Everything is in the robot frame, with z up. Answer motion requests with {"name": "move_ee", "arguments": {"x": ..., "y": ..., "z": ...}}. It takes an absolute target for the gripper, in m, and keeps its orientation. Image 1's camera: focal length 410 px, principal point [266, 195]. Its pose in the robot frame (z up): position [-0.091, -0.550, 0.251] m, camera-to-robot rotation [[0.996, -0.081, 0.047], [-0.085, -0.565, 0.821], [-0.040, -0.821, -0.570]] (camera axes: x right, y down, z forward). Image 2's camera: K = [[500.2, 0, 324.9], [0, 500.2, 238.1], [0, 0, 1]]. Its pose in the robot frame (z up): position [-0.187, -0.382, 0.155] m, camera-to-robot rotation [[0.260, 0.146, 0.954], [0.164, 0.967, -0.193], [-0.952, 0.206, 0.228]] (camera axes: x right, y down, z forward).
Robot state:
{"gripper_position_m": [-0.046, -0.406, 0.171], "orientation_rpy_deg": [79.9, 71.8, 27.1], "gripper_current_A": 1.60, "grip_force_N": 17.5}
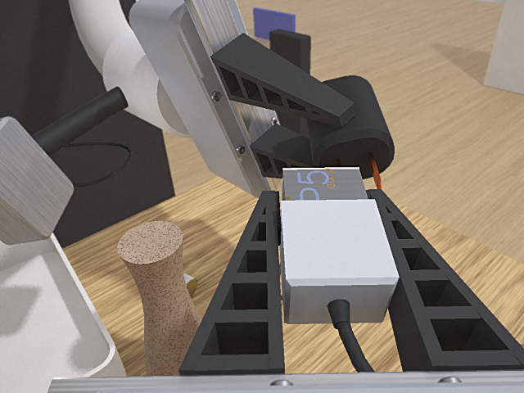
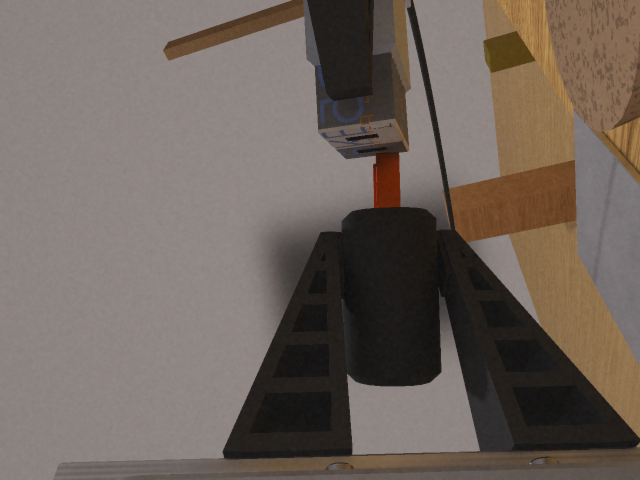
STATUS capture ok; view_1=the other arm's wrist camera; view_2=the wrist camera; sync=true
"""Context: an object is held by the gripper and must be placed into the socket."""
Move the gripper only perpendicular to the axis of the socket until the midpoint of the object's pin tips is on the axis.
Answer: {"name": "move_ee", "arguments": {"x": -0.062, "y": -0.405, "z": 0.173}}
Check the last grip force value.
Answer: 17.5 N
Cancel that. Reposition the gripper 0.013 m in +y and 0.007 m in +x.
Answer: {"name": "move_ee", "arguments": {"x": -0.039, "y": -0.393, "z": 0.171}}
